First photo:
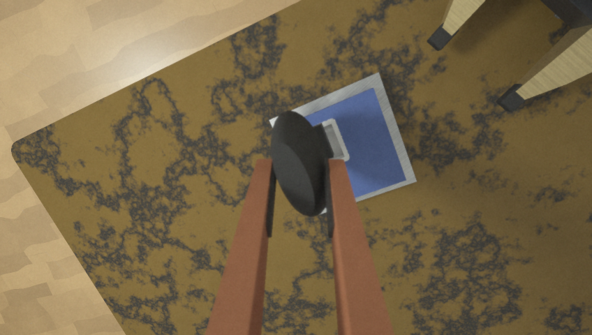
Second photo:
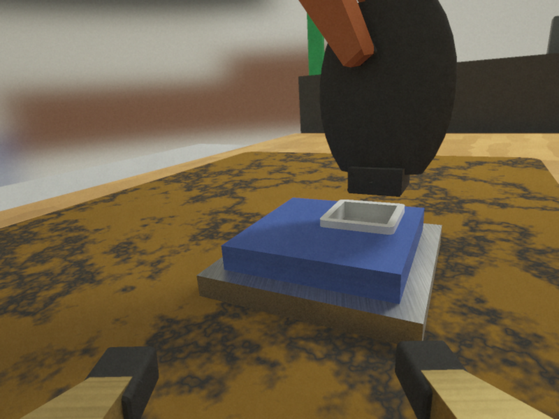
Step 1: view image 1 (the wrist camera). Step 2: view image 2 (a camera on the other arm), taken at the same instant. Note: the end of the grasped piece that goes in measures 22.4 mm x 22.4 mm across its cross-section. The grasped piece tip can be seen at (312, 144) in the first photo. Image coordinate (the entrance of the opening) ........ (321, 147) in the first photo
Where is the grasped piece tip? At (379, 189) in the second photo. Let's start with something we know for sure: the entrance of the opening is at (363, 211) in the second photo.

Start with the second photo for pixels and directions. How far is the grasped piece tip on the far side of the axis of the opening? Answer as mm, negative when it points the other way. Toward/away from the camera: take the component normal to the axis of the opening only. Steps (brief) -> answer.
Tip at (379, 189), opening at (363, 211)
Gap along the axis ≈ 9.8 mm
Pushed straight in, it lands at (378, 210)
Its miss has a component of 1.5 px further from the camera
Scale that way ≈ 0.71 px/mm
Offset = 1.5 / 0.71 = 2.1 mm
Answer: 2.1

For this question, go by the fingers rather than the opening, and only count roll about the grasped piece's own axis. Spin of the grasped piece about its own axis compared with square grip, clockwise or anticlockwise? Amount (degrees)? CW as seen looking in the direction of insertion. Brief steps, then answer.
Across its tip, its midline runs from (355, 188) to (404, 191)
Square in the fingers, that would run from (360, 186) to (400, 193)
So it's rolled about 23° anticlockwise
Answer: 23° anticlockwise

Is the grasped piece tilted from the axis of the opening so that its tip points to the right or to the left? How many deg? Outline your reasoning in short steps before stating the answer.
Tip at (379, 189)
50 mm back along its center line: (383, 70)
If it were straight, that would be at (382, 70)
The difference has a component of 1.6 px to the right
At about 2.57 px/mm, that's 1.6 / 2.57 = 0.6 mm
Its back end leans asin(0.6 / 50) = 1° that way, so its tip points to the left
Answer: 1° left

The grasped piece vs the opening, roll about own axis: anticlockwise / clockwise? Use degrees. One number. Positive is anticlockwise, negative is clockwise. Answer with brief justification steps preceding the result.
Across its tip, its midline runs from (355, 188) to (404, 191)
Matched to the opening, that would run from (355, 188) to (404, 191)
So it's rolled about 0°
Answer: 0

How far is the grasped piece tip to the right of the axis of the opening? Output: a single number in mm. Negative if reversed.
6.6

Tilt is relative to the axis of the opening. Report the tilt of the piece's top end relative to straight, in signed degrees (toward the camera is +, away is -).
-2°

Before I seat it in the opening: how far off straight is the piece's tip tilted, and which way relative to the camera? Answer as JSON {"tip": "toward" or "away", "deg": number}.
{"tip": "toward", "deg": 2}
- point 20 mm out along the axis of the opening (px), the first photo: (320, 153)
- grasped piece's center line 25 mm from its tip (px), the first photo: (308, 152)
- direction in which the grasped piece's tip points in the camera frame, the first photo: [0.16, -0.28, 0.94]
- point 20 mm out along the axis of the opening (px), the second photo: (364, 168)
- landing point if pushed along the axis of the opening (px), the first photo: (313, 141)
